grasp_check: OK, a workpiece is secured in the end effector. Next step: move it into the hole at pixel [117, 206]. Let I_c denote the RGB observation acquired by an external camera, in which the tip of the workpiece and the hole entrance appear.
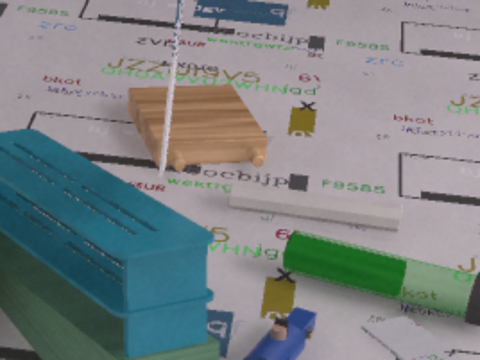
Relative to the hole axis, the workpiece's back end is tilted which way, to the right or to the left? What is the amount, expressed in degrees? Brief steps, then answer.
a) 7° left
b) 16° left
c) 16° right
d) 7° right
Tip at (162, 172)
50 mm back along its center line: (179, 12)
If it were straight, that would be at (161, 15)
The difference has a component of 19.1 px to the right
At about 3.21 px/mm, that's 19.1 / 3.21 = 6.0 mm
Its back end leans asin(6.0 / 50) = 7° that way, so its tip points to the left
Final answer: d
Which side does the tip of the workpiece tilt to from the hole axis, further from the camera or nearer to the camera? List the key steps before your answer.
If it were straight, the workpiece would be seen about 73° from end-on
It's seen about 86° from end-on
Its back end leans 86 - 73 = 13° further from the camera, so its tip points nearer to the camera
Final answer: Nearer
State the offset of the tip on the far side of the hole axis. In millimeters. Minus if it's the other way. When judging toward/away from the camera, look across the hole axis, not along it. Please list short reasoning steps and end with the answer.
Tip at (162, 172), hole at (117, 206)
Gap along the axis ≈ 10.0 mm
Pushed straight in, it lands at (162, 201)
Its miss has a component of 4.2 px further from the camera
Scale that way ≈ 0.96 px/mm
Offset = 4.2 / 0.96 = 4.4 mm
Final answer: 4.4
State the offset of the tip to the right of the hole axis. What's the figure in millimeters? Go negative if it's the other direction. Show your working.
Tip at (162, 172), hole at (117, 206)
Gap along the axis ≈ 10.0 mm
Pushed straight in, it lands at (162, 201)
Its miss has a component of 45.2 px to the right
Scale that way ≈ 3.09 px/mm
Offset = 45.2 / 3.09 = 14.6 mm
Final answer: 14.6
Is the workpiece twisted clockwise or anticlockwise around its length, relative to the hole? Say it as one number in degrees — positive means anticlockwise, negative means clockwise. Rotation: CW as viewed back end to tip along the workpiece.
-30
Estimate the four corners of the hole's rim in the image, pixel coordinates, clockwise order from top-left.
(80, 185), (84, 184), (157, 229), (152, 230)
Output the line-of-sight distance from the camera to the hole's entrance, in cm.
53.8 cm
